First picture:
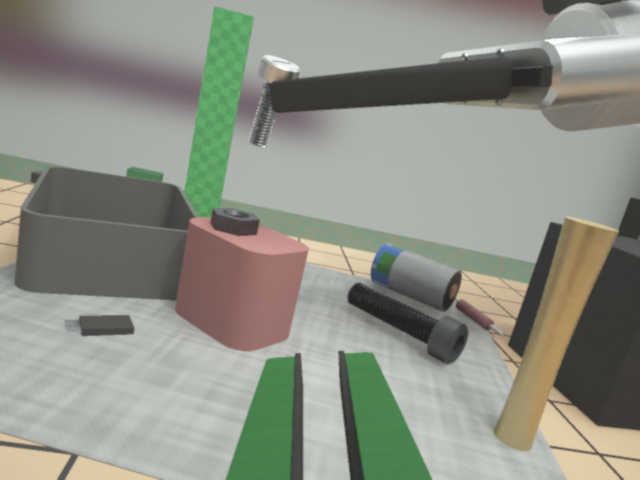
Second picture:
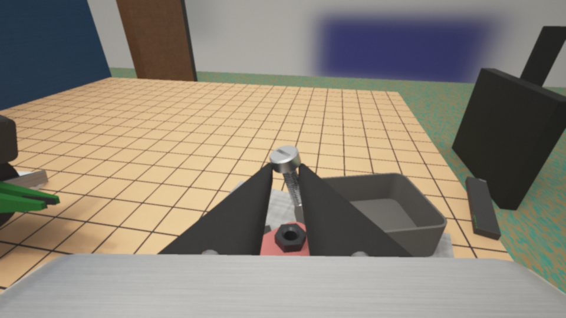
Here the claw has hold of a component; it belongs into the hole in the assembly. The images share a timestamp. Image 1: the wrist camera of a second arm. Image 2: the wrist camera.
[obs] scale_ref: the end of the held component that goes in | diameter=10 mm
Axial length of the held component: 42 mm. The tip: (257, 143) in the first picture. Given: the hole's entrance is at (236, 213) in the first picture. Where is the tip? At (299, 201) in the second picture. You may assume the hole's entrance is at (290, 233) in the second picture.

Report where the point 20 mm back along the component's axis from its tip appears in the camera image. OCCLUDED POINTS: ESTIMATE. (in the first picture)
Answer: (268, 106)

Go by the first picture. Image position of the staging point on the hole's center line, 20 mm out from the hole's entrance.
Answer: (243, 176)

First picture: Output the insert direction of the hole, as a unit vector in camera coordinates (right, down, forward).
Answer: [-0.22, 0.95, 0.23]

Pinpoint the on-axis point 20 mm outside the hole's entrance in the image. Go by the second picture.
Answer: (291, 214)

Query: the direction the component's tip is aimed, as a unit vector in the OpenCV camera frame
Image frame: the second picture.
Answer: [0.27, 0.80, 0.53]

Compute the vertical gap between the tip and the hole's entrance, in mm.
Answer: 37.1

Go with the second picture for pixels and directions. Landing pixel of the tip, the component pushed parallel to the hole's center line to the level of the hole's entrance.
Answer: (297, 238)

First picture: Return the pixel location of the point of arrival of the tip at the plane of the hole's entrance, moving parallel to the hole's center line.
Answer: (244, 212)

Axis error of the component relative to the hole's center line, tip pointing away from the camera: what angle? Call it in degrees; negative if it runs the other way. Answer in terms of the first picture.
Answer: +15

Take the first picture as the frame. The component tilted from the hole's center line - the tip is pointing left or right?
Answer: left

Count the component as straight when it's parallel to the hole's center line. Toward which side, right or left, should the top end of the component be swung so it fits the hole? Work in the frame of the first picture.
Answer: left

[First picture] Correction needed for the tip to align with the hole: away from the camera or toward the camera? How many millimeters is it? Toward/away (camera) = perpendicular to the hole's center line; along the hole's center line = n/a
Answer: 5.9 mm toward
